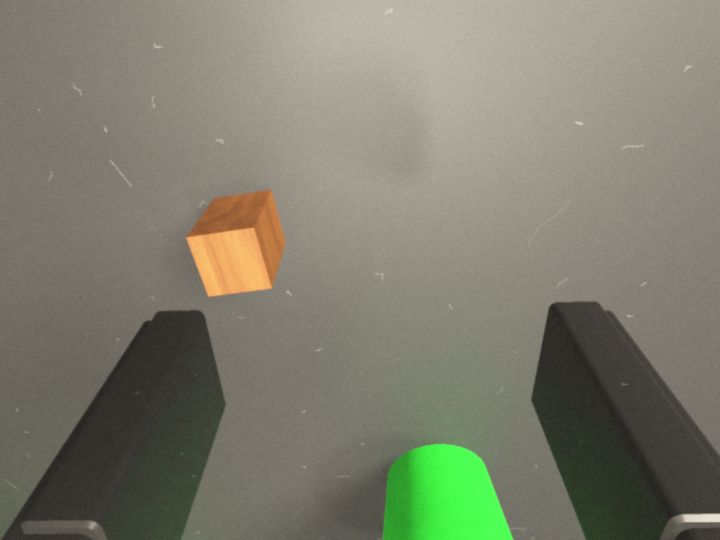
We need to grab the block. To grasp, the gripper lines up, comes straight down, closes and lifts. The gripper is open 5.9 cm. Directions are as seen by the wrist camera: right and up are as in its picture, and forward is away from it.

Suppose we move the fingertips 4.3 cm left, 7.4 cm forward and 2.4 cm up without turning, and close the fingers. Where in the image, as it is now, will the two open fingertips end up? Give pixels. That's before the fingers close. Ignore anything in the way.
(153, 247) and (328, 242)

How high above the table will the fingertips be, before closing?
2.1 cm

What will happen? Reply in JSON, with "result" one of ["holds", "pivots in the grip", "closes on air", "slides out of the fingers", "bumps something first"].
{"result": "holds"}

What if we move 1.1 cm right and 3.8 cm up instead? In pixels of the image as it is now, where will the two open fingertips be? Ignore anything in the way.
(274, 157) and (597, 147)

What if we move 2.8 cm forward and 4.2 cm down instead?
(250, 511) and (495, 509)

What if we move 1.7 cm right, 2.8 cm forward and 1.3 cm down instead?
(321, 392) and (568, 387)

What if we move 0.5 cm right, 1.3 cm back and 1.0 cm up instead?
(226, 312) and (601, 304)

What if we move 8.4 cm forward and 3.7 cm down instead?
(285, 420) and (451, 417)

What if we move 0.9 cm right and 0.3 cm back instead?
(259, 364) and (593, 357)

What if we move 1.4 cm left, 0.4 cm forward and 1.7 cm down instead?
(151, 447) and (459, 443)
